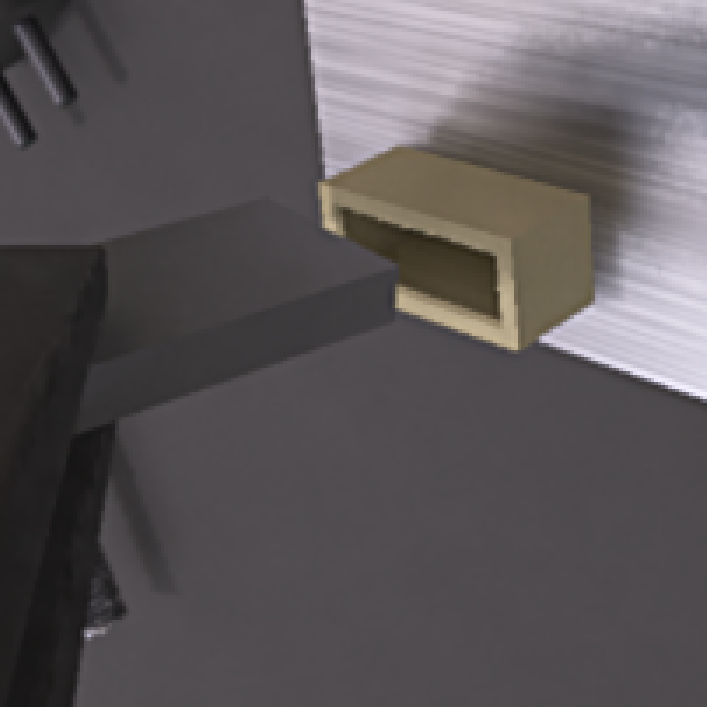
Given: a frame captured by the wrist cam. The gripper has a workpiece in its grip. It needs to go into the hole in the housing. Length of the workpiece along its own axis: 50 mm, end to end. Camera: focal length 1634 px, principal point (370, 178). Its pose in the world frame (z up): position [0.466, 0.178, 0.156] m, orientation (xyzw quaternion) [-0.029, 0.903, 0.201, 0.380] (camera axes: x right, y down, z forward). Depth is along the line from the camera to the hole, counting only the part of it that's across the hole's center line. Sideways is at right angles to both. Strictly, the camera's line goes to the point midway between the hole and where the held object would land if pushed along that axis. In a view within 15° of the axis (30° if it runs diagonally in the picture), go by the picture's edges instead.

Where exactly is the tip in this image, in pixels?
(330, 256)

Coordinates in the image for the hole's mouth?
(415, 263)

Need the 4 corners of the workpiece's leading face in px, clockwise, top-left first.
(268, 196), (400, 265), (396, 321), (266, 248)

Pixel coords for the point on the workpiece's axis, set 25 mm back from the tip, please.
(138, 315)

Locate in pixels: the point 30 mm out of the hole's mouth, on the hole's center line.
(211, 375)

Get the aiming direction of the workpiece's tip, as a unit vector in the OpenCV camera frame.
[0.75, -0.21, 0.63]

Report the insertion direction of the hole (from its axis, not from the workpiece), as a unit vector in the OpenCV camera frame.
[0.70, -0.34, 0.63]

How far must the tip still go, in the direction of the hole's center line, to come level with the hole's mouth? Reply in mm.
8.7 mm

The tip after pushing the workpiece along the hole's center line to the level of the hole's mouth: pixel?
(385, 227)

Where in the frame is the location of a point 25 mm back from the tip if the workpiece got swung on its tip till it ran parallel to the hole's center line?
(150, 349)

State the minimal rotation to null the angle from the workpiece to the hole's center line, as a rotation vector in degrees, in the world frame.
[-7, -4, 0]

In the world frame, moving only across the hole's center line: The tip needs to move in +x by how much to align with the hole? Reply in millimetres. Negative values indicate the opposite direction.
-4.2

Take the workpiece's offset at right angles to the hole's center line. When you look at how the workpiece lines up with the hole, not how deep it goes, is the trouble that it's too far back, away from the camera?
Yes

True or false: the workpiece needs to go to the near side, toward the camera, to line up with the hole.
True

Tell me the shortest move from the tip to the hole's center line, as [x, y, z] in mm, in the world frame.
[-4.2, 3.4, 0.0]

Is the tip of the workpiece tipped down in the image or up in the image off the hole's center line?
down

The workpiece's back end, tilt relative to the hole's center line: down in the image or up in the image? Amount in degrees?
up, 8 degrees

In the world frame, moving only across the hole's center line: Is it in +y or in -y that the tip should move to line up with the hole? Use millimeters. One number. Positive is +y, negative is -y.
+3.4

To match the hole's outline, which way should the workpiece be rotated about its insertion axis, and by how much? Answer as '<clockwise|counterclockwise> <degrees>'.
counterclockwise 6

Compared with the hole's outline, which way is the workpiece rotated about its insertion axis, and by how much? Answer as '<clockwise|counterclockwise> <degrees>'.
clockwise 6

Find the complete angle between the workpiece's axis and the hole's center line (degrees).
8 degrees
